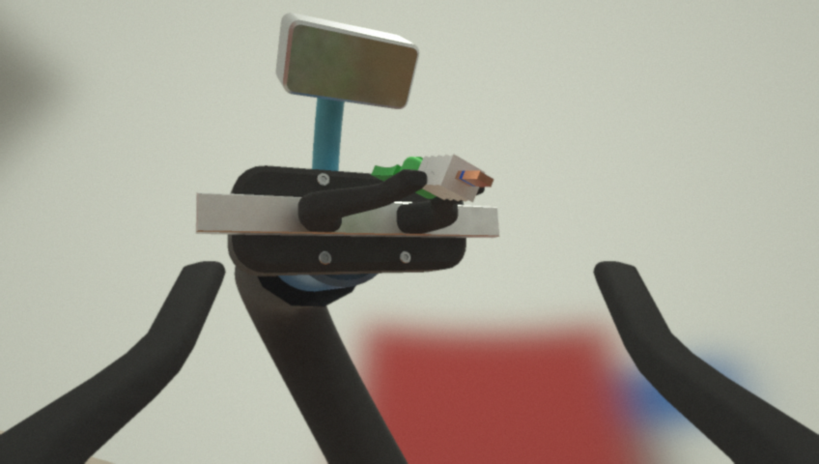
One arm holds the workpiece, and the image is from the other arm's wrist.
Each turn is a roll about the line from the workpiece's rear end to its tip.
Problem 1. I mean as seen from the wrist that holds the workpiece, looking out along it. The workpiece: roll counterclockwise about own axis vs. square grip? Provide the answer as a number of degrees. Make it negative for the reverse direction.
21

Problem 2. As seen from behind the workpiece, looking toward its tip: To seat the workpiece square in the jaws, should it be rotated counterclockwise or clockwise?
clockwise

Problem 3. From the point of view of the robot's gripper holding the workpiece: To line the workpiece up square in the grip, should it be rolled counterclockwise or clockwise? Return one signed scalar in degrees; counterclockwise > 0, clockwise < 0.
-21

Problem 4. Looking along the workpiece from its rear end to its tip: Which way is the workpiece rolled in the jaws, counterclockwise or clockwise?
counterclockwise
